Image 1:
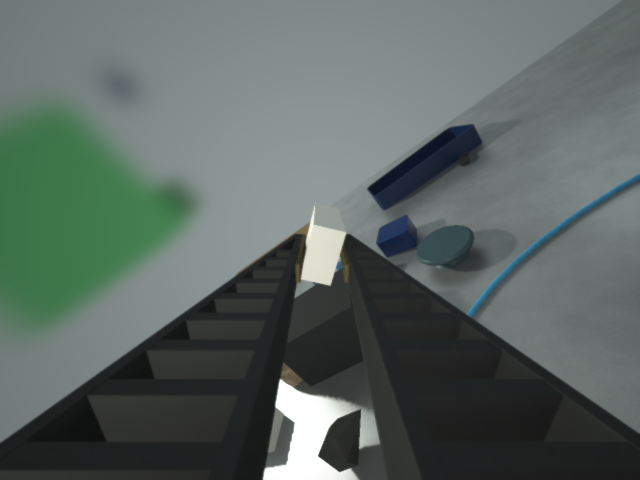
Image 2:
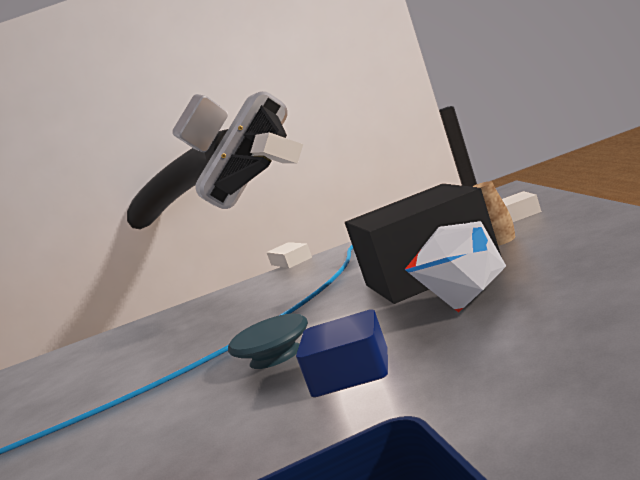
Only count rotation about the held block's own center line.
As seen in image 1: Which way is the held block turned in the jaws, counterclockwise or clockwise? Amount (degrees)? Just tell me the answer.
Clockwise, 14°
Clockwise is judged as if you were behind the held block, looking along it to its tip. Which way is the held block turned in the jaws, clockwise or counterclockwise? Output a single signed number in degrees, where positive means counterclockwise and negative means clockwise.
-14
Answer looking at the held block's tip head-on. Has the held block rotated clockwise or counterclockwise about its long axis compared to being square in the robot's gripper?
Counterclockwise
